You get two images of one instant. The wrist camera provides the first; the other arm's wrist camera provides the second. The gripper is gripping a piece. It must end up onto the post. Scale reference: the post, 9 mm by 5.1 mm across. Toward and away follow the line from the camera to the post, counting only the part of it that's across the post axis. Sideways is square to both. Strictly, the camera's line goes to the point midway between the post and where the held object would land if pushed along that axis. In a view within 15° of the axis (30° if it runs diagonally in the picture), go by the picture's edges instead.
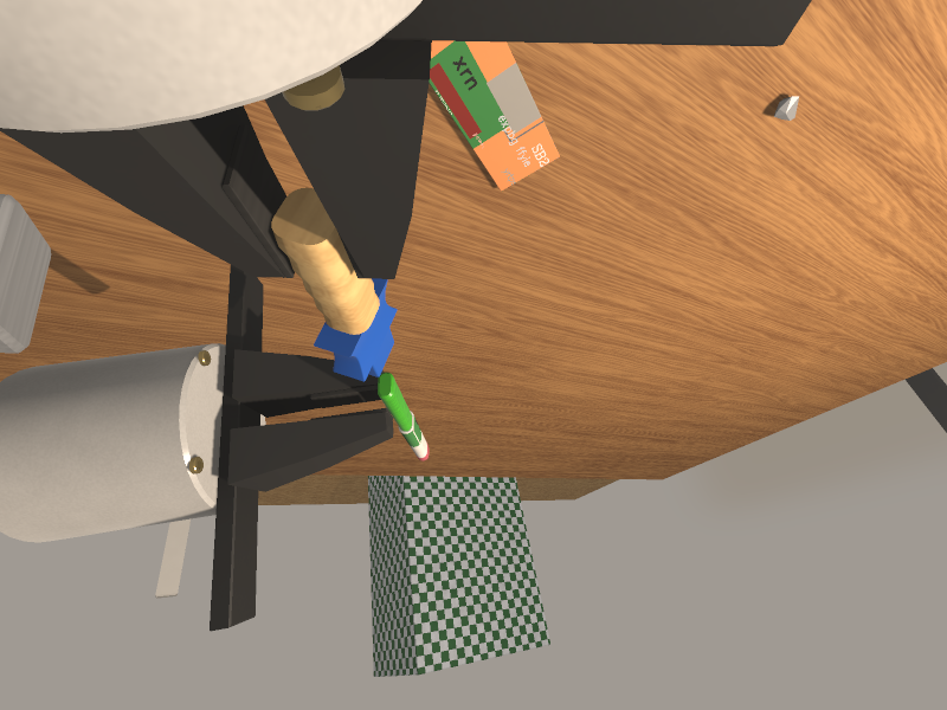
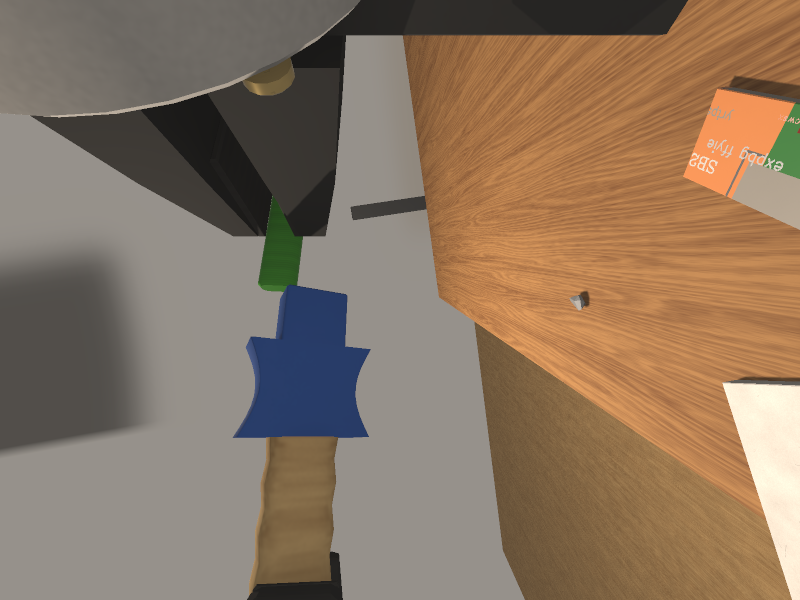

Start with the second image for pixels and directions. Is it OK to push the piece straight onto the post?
No. Turn the piece 21° counterclockwise, as seen from its back end. Move the piece 8.3 mm left and 5.2 mm to the far side. Then guide it straight on.

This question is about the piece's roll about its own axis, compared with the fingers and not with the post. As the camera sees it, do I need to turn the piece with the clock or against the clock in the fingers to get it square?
against

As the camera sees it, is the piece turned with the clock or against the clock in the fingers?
with
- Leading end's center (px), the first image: [373, 355]
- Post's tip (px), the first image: [385, 384]
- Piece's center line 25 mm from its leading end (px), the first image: [356, 319]
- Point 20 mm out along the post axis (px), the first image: [372, 362]
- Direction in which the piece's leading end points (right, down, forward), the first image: [-0.03, 0.39, 0.92]
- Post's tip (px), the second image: [277, 288]
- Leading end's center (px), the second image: [313, 296]
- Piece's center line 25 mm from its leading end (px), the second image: [304, 409]
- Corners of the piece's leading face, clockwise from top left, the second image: [287, 283], [348, 294], [335, 307], [279, 298]
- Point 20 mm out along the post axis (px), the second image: [265, 372]
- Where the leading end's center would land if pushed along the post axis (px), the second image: [314, 284]
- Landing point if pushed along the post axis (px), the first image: [375, 358]
